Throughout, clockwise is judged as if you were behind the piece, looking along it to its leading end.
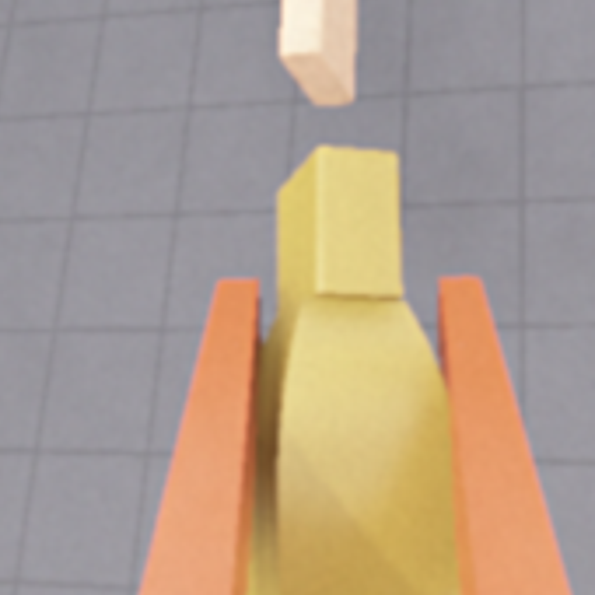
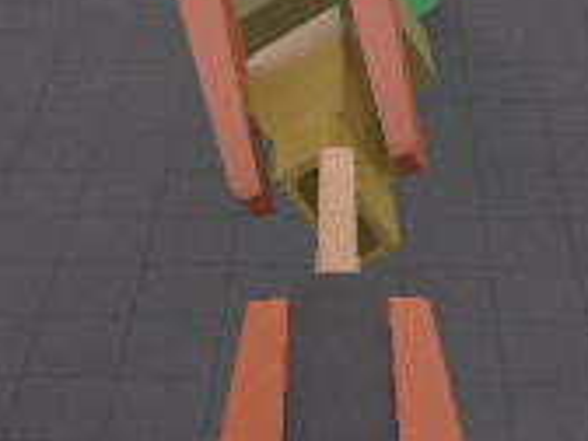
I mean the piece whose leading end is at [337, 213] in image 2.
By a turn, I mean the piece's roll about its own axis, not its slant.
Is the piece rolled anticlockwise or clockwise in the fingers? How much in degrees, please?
Clockwise, 16.1°

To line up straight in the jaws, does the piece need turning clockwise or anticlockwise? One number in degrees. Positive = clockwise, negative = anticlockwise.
-16.1
